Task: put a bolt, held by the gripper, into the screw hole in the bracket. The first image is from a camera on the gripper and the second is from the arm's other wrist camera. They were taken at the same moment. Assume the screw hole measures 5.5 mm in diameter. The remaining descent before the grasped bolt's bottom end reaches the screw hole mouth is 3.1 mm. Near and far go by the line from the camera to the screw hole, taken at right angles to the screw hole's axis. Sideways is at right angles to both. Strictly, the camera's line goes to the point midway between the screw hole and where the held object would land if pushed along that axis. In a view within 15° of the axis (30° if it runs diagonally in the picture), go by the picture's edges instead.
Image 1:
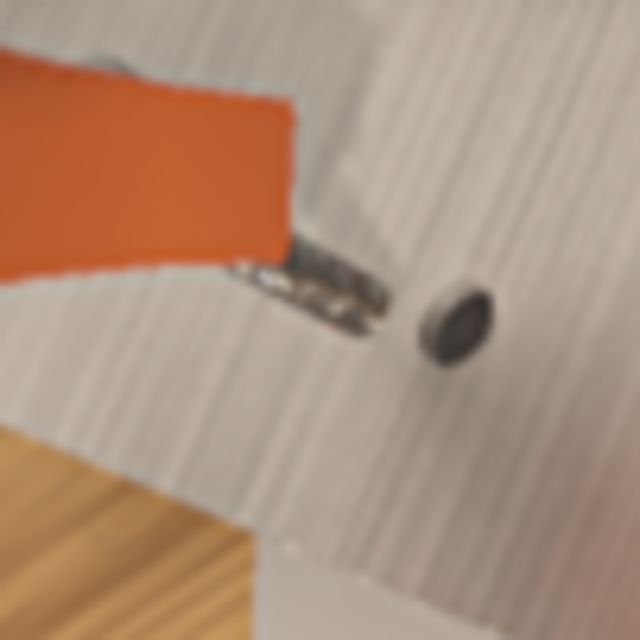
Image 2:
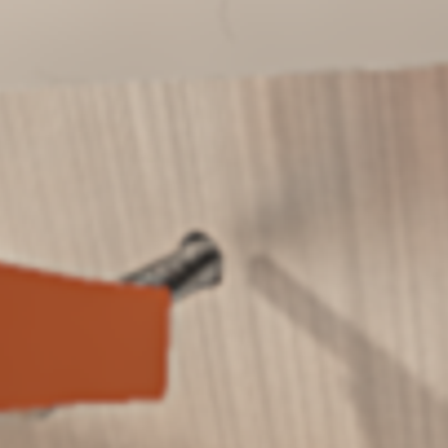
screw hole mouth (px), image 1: (456, 323)
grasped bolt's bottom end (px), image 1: (368, 312)
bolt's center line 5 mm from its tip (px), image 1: (311, 279)
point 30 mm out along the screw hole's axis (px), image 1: (93, 90)
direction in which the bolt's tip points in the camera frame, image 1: [0.74, 0.37, 0.56]
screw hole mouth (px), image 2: (201, 260)
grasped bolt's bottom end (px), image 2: (207, 260)
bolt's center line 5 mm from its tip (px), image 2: (170, 279)
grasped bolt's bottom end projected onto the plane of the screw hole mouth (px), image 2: (231, 248)
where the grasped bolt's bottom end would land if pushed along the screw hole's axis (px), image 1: (400, 332)
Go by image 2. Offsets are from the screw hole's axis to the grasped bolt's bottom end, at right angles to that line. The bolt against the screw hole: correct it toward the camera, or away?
away
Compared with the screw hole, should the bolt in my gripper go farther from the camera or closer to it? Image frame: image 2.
It should go farther from the camera.
